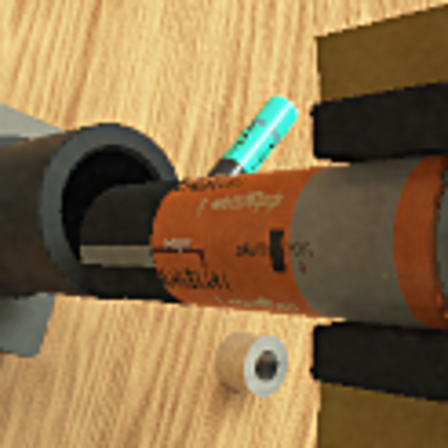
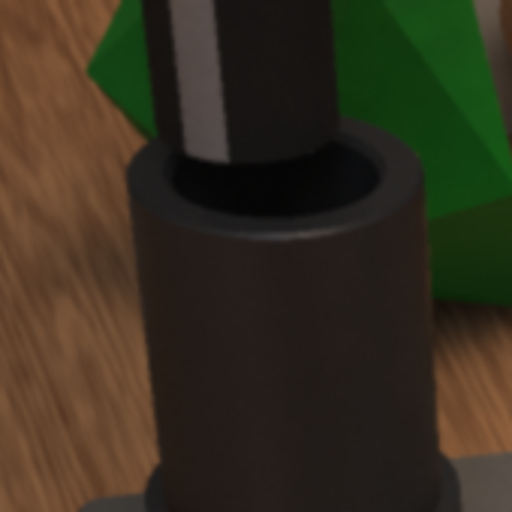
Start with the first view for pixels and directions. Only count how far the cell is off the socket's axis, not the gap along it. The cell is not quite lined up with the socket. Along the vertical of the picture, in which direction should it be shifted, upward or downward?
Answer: Upward
